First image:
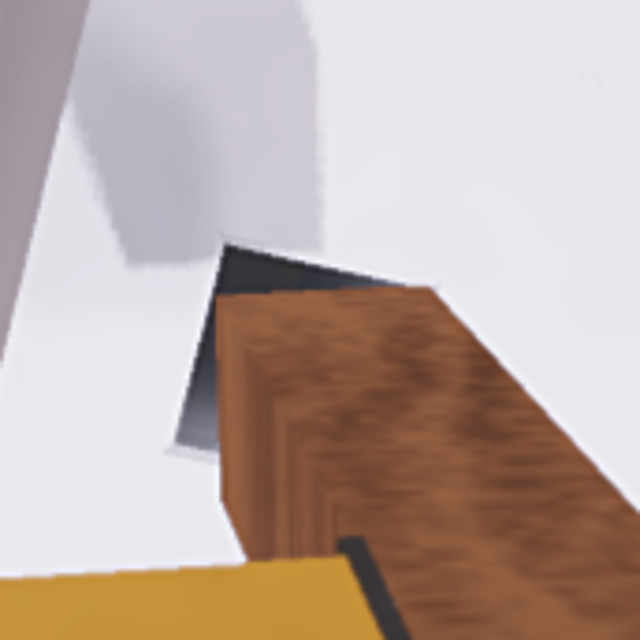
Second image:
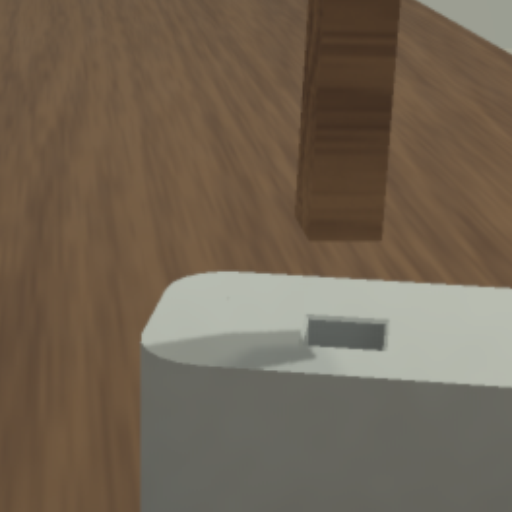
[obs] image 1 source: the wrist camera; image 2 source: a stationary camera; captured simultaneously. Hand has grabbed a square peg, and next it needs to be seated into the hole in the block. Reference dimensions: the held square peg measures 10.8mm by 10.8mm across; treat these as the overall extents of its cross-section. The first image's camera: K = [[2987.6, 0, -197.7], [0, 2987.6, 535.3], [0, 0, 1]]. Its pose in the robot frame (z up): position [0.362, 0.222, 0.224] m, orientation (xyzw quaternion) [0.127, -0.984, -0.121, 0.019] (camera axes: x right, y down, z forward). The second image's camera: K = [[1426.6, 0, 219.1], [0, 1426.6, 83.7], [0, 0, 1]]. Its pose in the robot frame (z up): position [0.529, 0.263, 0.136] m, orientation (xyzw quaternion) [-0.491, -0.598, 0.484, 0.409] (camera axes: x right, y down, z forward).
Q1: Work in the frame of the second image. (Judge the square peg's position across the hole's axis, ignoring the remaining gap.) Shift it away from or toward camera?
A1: Away

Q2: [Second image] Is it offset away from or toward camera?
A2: Toward

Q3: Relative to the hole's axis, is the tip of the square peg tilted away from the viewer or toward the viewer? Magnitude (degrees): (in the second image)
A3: away, 1.3°

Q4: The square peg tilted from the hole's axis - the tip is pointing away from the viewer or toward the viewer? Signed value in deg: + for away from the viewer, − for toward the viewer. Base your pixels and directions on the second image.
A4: 1.3

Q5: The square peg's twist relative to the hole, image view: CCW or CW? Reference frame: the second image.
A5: CCW

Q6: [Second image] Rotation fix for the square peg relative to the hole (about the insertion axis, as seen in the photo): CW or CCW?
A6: CW

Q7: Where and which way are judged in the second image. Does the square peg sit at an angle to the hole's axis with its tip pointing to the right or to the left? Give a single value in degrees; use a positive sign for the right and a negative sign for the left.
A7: -2.1

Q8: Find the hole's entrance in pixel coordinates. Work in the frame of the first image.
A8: (300, 368)

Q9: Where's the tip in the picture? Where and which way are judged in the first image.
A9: (322, 392)

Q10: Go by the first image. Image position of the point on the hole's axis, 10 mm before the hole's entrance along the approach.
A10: (331, 403)

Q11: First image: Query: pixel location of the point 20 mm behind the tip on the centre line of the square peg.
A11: (388, 495)

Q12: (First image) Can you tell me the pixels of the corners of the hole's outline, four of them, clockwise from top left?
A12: (225, 244), (428, 290), (373, 489), (173, 445)

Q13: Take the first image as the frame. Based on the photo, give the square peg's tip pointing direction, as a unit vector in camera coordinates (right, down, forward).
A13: [0.02, -0.27, 0.96]

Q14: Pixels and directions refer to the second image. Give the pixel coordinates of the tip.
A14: (337, 229)

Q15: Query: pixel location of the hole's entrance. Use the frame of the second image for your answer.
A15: (344, 332)

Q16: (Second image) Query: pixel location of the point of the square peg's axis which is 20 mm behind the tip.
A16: (346, 97)

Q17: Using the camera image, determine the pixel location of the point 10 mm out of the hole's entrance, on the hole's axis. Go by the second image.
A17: (346, 268)

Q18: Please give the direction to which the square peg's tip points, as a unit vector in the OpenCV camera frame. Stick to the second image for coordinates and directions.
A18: [-0.05, 0.97, 0.22]

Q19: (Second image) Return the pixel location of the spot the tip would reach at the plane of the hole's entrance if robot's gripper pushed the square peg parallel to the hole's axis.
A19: (333, 336)

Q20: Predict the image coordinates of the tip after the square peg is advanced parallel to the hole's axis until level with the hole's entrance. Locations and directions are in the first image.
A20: (271, 334)
